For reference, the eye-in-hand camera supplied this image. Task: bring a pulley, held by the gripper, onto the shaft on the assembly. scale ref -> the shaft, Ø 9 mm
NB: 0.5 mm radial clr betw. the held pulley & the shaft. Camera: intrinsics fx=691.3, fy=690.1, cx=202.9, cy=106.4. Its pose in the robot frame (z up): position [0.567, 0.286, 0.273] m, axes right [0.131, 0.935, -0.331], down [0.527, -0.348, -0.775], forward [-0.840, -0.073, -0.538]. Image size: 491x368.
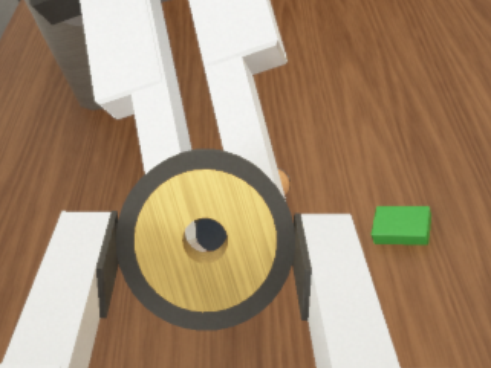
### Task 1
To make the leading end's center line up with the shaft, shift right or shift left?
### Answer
right
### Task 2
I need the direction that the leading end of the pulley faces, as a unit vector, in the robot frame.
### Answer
[-0.83, -0.06, -0.56]
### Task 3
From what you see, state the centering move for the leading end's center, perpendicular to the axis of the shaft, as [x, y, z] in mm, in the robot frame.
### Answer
[0.9, 0.3, -1.1]
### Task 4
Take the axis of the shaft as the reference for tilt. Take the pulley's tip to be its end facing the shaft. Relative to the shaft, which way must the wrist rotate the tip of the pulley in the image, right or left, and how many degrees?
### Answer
Right, 11 degrees
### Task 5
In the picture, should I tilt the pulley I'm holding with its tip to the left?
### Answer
No
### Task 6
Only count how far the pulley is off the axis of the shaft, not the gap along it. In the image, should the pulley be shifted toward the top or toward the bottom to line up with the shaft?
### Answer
Toward the bottom
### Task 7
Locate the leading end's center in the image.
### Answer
(206, 231)
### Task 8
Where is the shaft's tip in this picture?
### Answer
(213, 233)
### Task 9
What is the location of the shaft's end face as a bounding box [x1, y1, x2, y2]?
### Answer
[195, 215, 231, 251]
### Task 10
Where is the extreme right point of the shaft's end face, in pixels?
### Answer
(231, 233)
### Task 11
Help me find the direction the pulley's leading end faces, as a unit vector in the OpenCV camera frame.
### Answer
[0.02, 0.02, 1.00]
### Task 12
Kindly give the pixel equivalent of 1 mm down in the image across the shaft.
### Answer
4.1
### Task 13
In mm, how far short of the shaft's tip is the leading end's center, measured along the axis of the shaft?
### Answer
Hard to tell from nearly end-on: roughly 0 to 8 mm. A side view would help.
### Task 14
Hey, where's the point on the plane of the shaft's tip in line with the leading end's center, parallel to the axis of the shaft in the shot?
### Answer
(210, 228)
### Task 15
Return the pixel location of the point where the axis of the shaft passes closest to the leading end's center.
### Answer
(209, 236)
